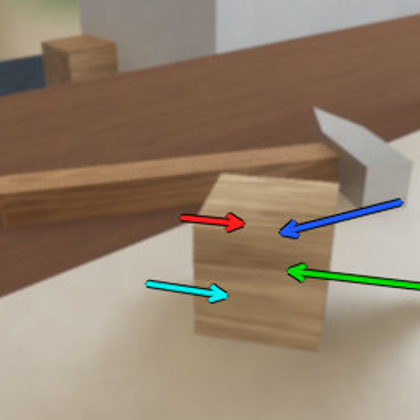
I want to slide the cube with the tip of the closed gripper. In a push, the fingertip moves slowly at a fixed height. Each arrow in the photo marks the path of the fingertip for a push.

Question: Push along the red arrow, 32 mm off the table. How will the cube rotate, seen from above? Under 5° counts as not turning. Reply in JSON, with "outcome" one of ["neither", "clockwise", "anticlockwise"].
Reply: {"outcome": "clockwise"}

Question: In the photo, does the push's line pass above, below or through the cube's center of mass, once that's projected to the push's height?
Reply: Above it

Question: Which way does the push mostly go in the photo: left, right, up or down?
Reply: right
